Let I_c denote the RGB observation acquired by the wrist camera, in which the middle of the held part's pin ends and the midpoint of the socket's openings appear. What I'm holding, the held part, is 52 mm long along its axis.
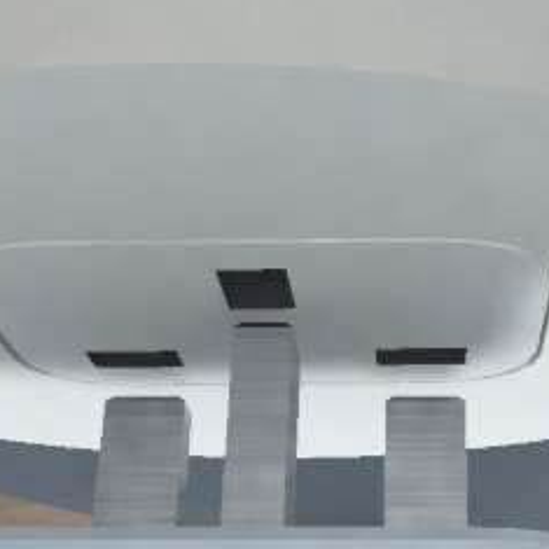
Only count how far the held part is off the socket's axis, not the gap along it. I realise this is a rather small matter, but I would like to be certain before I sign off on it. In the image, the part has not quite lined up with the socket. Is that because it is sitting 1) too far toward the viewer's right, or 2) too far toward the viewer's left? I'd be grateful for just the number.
1
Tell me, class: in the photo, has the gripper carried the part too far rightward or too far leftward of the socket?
It has carried it too far rightward.
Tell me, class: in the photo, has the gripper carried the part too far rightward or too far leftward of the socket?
It has carried it too far rightward.
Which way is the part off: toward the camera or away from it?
Away from the camera, 6 mm.
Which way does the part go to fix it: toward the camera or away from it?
Toward the camera, 6 mm.
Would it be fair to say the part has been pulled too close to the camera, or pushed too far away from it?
pushed
